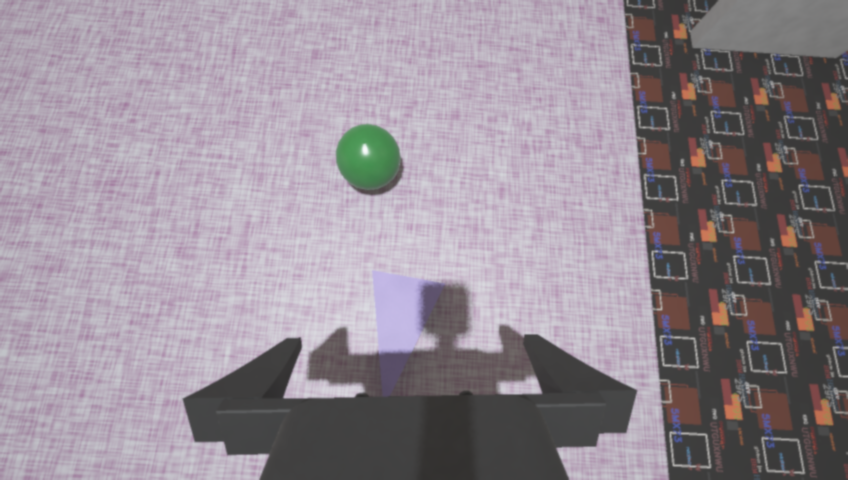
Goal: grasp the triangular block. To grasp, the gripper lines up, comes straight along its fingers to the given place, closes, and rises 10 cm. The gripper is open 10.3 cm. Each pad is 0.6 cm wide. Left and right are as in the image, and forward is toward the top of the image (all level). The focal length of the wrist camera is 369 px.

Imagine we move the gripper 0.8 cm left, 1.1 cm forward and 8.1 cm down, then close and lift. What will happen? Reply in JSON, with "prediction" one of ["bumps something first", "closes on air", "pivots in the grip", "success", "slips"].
{"prediction": "slips"}
